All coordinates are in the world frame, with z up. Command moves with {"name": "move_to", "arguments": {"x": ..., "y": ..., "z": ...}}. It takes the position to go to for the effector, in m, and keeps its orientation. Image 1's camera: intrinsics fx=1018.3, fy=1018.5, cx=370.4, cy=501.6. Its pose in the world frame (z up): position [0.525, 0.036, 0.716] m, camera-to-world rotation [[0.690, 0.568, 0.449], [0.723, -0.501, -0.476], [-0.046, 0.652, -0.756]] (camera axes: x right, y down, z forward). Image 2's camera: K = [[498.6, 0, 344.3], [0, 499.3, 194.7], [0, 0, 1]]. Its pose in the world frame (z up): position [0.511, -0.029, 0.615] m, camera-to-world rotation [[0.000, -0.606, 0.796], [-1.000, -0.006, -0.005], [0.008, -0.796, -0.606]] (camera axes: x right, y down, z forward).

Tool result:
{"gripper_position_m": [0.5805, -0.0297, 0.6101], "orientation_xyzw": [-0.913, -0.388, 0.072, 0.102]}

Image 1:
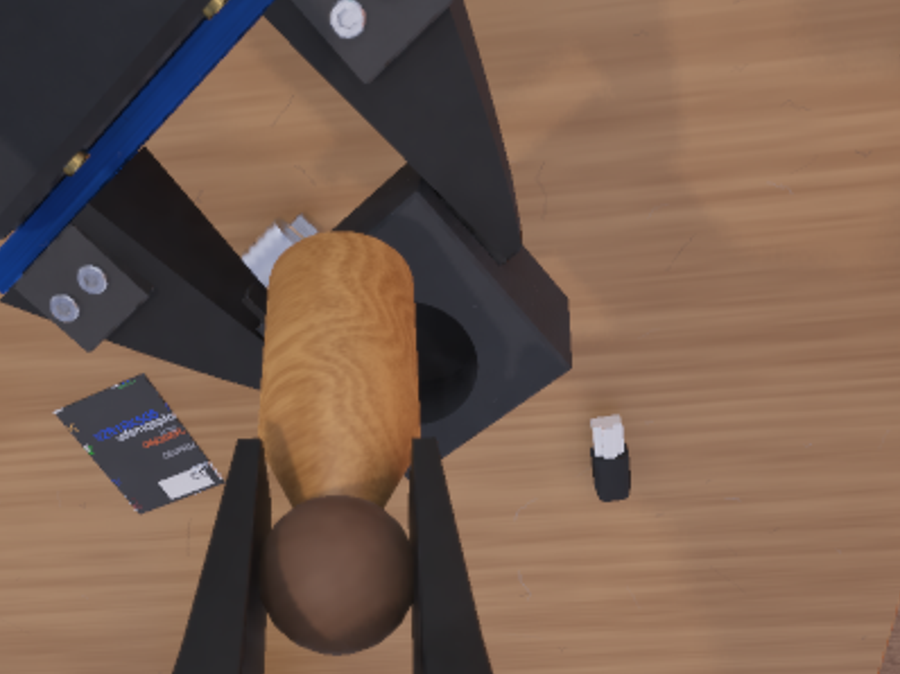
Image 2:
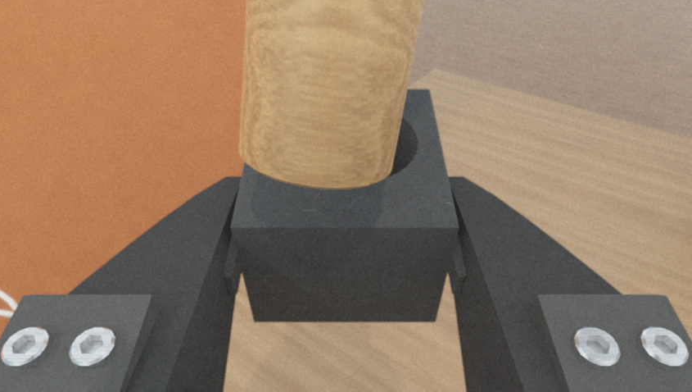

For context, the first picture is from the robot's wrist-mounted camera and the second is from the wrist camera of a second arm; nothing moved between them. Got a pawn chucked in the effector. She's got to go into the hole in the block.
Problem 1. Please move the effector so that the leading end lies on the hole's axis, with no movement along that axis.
{"name": "move_to", "arguments": {"x": 0.6014, "y": -0.0362, "z": 0.6131}}
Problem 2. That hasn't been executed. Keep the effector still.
{"name": "move_to", "arguments": {"x": 0.5805, "y": -0.0297, "z": 0.6101}}
